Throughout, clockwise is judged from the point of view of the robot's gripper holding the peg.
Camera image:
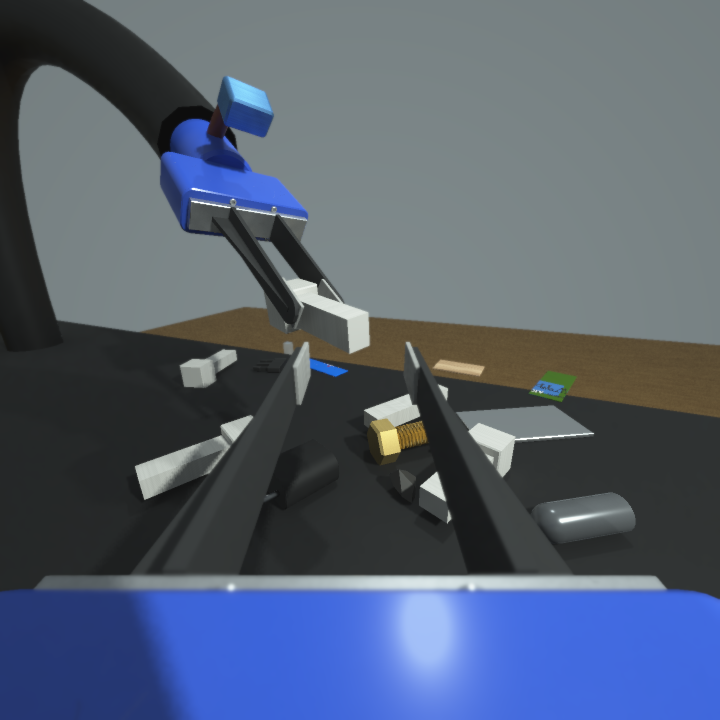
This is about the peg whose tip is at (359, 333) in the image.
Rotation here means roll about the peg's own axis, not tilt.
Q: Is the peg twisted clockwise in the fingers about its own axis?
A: Yes
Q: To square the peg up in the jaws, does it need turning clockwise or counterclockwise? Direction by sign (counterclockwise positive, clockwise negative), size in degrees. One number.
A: 13
